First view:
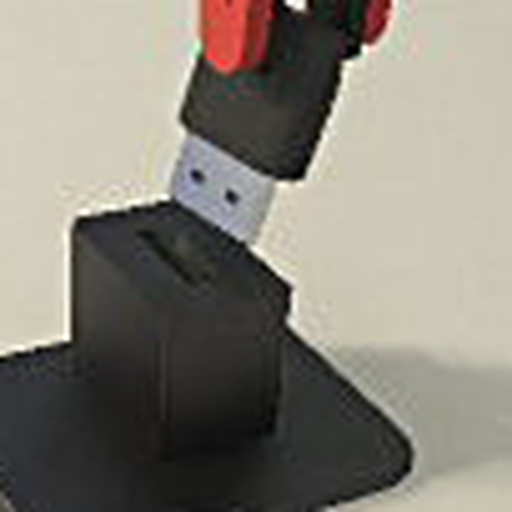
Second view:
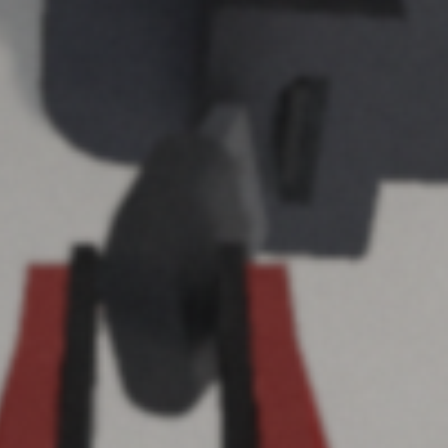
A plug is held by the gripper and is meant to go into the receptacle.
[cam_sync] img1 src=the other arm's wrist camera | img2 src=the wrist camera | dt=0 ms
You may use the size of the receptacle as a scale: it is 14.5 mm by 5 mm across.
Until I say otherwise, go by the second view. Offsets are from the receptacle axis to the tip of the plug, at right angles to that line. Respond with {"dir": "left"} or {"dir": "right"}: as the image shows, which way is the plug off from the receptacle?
{"dir": "left"}
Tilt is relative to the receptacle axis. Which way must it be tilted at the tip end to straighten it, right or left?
left
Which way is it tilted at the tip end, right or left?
right
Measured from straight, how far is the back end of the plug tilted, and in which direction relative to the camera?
3°, toward the camera
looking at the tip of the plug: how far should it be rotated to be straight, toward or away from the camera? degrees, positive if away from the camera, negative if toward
-3°
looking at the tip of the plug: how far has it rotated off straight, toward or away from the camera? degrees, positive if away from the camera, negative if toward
+3°
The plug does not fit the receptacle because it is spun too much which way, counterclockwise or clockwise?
counterclockwise
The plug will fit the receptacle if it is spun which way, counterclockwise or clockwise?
clockwise
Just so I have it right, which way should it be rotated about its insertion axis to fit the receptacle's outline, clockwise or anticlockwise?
Clockwise
